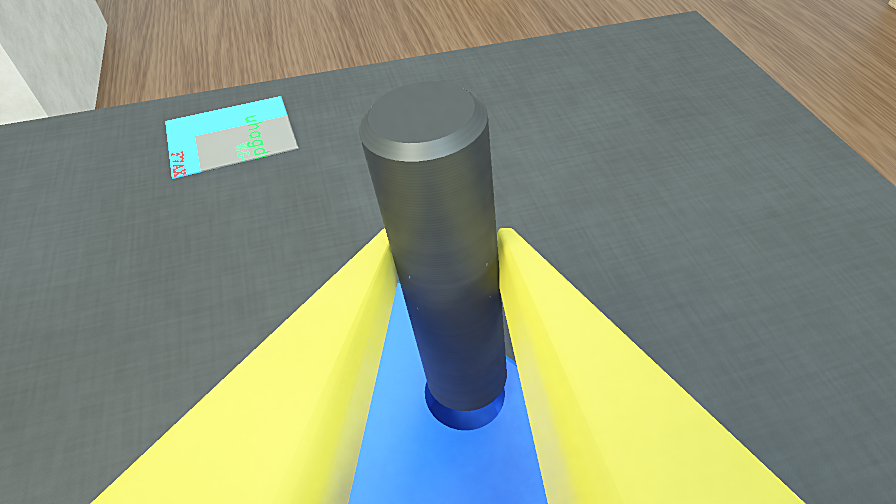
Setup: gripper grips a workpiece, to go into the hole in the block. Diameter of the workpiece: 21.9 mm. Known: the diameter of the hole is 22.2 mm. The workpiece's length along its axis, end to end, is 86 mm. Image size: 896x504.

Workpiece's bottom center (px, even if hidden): [467, 377]
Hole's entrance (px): [464, 391]
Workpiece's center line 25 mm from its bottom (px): [458, 324]
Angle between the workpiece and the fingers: 62 degrees
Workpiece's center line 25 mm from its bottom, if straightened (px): [470, 329]
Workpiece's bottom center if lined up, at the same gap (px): [465, 386]
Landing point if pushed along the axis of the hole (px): [467, 382]
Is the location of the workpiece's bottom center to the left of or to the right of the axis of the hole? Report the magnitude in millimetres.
0.5 mm right
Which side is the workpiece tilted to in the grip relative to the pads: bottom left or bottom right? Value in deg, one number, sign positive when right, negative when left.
7
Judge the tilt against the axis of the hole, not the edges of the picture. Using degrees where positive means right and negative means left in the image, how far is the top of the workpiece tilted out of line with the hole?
-7°
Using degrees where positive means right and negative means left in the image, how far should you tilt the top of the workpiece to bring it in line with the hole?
7°
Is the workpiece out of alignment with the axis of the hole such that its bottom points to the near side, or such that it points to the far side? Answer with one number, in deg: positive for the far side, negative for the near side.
-3
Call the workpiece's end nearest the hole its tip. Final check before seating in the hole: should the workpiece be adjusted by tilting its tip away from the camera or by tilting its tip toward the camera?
It should be adjusted by tilting its tip 3° away from the camera.
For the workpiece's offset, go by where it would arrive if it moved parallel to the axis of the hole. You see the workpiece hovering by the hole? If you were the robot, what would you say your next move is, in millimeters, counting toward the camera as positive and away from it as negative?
+2.7 mm
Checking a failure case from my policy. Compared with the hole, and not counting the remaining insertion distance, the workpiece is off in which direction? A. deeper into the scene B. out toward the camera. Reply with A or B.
A
